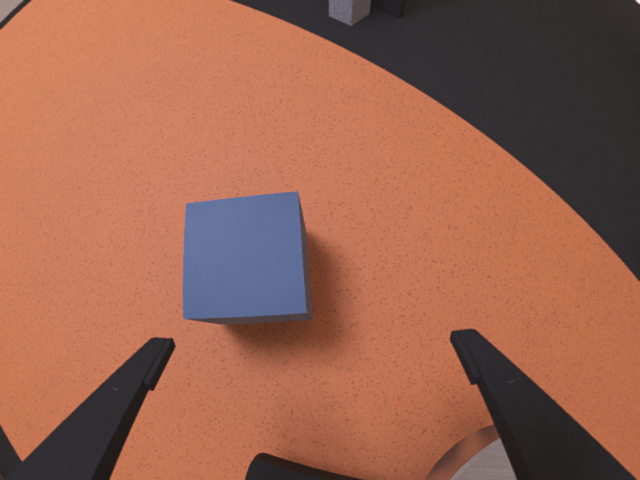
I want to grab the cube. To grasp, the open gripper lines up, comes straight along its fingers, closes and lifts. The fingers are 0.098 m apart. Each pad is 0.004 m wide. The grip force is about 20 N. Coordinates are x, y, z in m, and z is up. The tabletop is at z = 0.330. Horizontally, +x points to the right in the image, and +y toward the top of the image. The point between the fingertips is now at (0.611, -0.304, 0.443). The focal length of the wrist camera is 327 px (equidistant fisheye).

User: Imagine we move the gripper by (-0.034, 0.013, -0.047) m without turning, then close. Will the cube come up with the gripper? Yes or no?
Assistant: No
